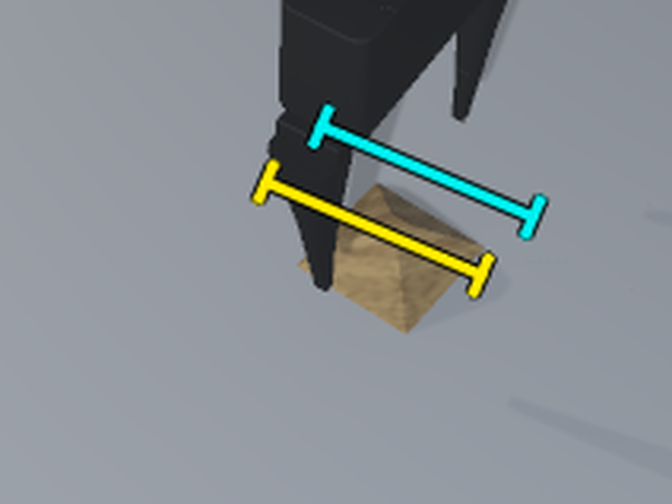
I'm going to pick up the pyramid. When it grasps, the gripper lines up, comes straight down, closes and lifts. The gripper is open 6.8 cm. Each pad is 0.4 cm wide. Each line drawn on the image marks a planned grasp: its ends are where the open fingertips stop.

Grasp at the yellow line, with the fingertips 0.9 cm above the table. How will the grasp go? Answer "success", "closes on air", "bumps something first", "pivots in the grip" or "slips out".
slips out
